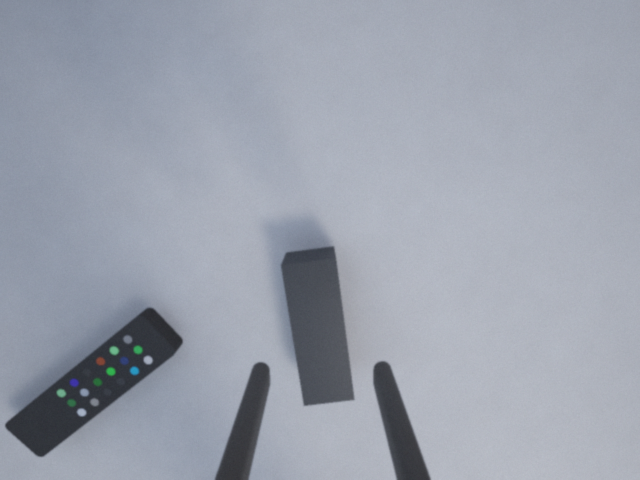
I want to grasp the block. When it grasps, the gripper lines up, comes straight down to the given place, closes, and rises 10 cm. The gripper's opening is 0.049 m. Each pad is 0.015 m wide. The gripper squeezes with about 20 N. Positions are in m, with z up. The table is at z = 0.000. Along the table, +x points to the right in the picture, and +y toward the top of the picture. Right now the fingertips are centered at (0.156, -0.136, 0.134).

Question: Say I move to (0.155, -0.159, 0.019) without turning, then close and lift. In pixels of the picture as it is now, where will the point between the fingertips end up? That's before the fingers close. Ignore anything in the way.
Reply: (319, 318)

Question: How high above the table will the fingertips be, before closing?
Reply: 0.019 m

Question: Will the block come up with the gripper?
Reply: Yes.

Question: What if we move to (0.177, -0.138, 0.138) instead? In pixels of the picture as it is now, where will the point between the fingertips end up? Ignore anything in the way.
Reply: (366, 384)

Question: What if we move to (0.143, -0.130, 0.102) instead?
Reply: (298, 333)
